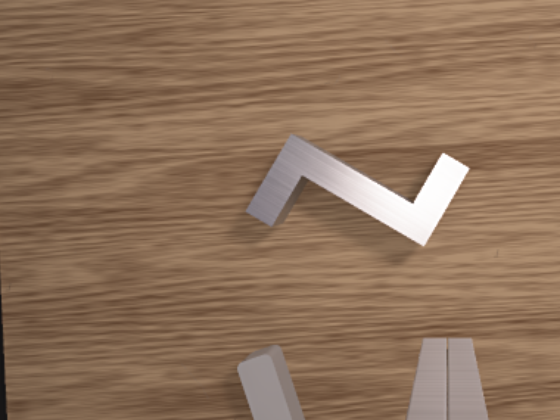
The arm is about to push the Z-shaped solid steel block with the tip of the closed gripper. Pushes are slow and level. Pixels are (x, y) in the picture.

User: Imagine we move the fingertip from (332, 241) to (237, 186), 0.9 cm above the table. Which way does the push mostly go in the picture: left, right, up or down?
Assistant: left

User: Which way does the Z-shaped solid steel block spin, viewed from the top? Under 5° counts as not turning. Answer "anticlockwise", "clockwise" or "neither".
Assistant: clockwise
